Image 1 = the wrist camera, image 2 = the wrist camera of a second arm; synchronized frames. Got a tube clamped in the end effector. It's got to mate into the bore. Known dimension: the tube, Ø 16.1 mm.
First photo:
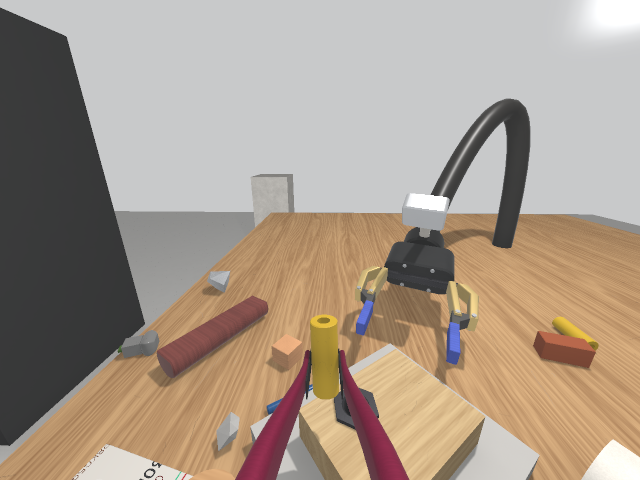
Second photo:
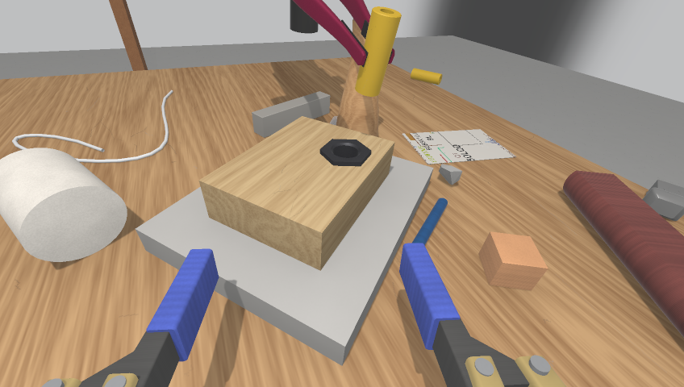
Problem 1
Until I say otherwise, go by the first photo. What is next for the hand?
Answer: Swing the tube's back end 3° to the right and 9° toward the viewer, pivoting on its lower end. Shift the tube 19.6 mm to the right and 16.6 mm away from the viewer. Then push it straight in.
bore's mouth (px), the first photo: (355, 404)
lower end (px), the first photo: (326, 389)
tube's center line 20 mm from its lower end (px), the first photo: (325, 359)
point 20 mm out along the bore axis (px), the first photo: (356, 383)
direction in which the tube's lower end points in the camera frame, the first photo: [0.04, 0.99, 0.16]
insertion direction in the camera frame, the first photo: [0.01, 0.95, 0.32]
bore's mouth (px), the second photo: (345, 149)
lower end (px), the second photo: (367, 90)
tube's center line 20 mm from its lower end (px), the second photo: (375, 58)
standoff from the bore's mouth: 31.3 mm
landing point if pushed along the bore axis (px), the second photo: (362, 134)
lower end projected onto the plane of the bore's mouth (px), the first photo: (325, 425)
